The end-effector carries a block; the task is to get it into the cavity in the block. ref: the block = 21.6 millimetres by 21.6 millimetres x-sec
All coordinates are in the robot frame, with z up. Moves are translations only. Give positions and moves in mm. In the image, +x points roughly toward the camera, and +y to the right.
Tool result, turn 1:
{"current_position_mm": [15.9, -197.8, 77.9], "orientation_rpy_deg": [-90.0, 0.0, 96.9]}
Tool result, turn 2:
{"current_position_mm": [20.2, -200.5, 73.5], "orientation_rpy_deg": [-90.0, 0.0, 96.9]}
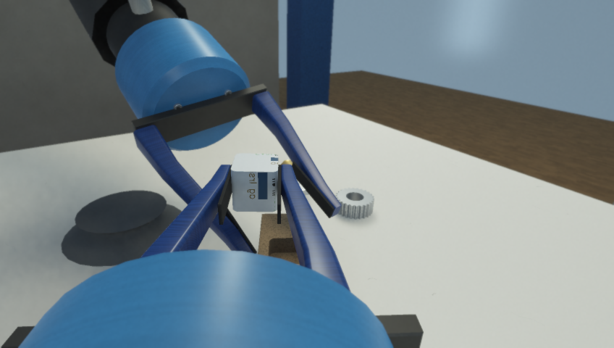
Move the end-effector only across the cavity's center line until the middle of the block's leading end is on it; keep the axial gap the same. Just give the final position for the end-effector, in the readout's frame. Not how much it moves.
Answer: [18.9, -183.6, 73.5]
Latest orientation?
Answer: [-90.0, 0.0, 96.9]
